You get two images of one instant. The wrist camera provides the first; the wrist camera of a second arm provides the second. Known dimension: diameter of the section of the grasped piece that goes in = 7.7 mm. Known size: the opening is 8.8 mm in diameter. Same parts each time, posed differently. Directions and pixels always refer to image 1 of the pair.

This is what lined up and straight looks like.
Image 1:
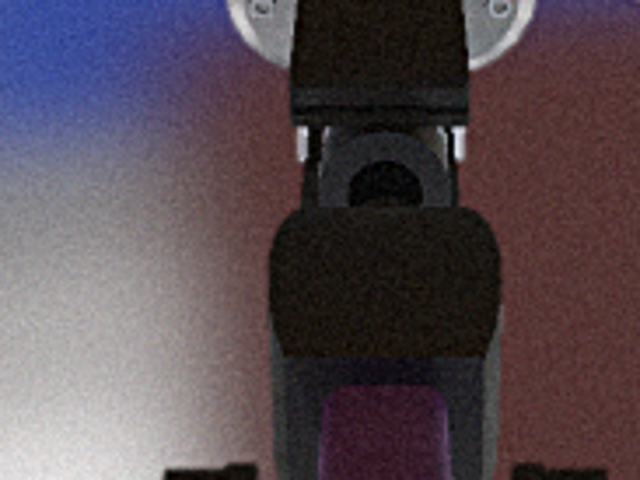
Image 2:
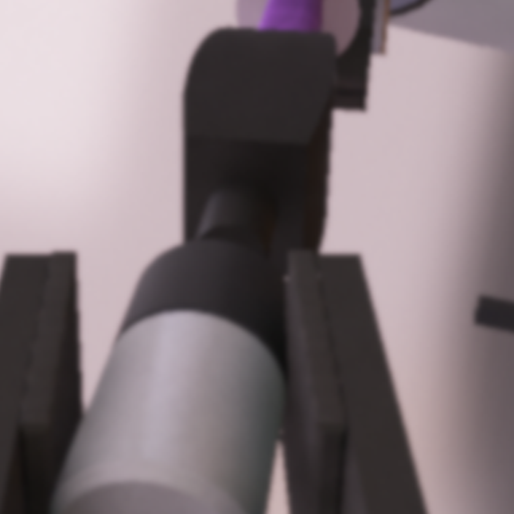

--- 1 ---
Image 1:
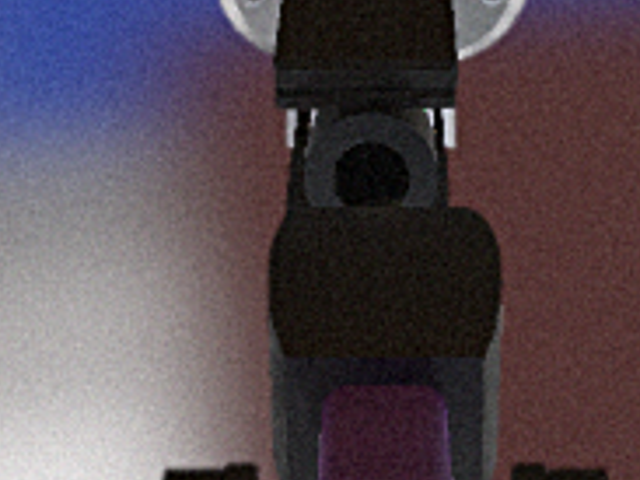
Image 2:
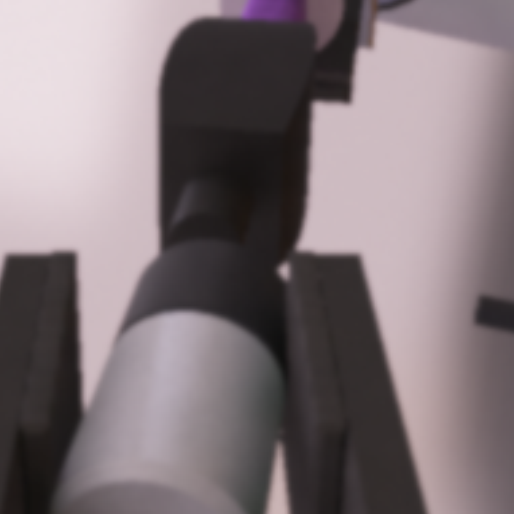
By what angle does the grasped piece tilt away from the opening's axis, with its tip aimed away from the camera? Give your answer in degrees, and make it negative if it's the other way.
0

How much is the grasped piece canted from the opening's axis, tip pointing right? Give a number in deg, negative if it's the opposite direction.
0
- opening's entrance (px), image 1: (371, 178)

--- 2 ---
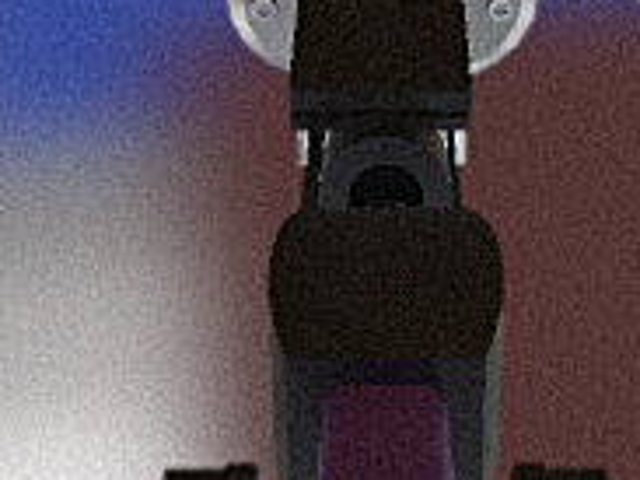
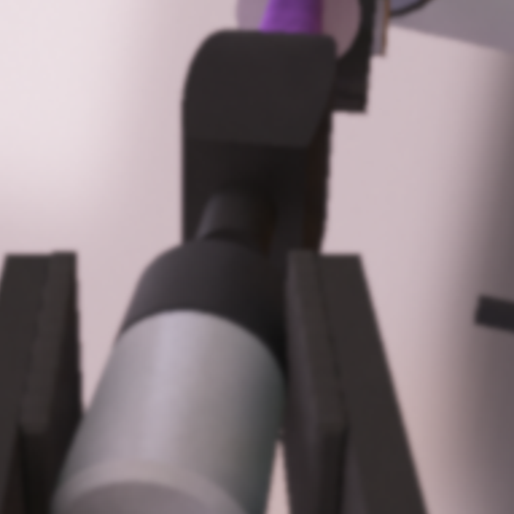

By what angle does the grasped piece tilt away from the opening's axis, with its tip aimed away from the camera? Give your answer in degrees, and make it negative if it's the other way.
0

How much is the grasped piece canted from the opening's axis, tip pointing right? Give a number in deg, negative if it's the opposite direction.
0
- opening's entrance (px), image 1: (385, 200)

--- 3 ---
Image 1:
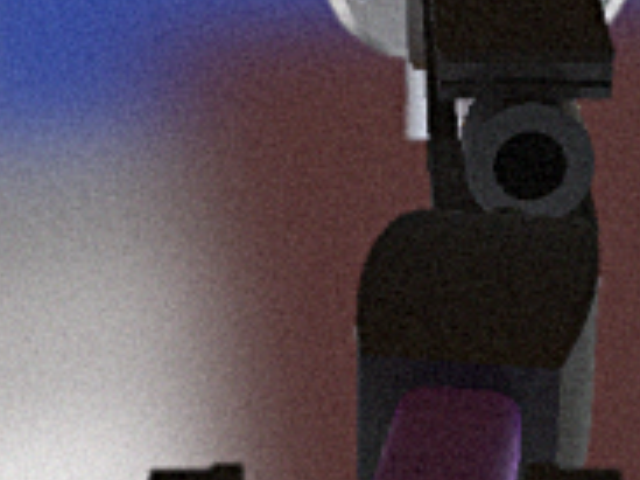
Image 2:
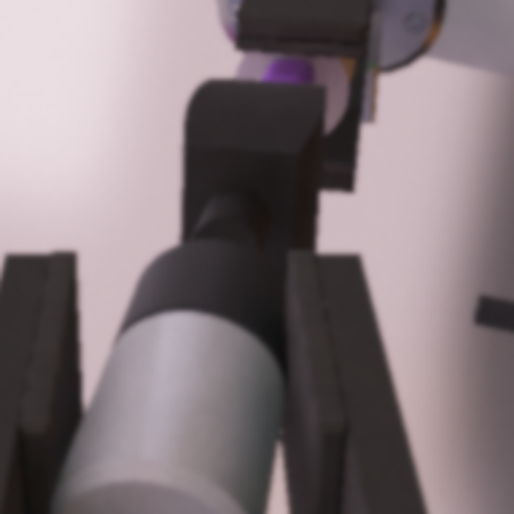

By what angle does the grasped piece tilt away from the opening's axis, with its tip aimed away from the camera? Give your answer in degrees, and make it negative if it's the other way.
3

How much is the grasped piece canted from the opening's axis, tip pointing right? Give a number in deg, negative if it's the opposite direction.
9
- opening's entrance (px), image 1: (530, 165)

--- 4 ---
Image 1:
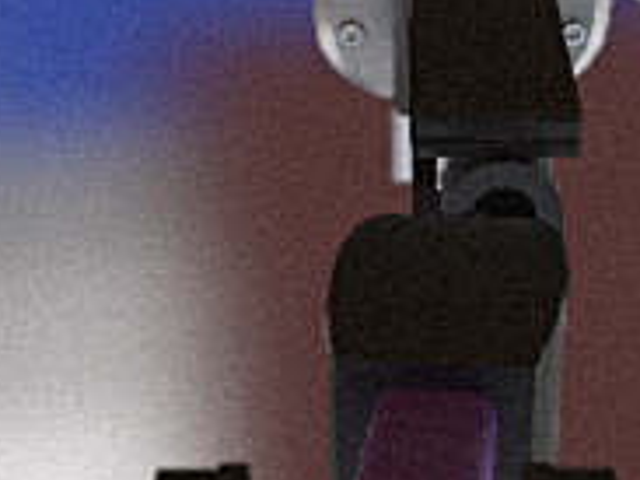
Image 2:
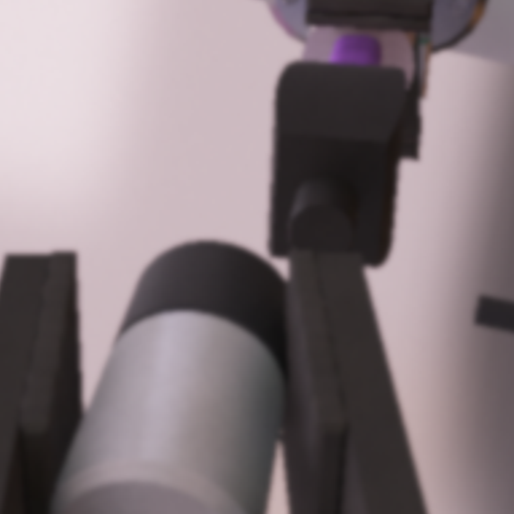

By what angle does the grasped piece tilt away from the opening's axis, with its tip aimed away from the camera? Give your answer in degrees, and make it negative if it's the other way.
2

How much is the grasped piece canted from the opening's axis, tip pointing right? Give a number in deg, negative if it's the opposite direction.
6
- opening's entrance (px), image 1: (503, 219)
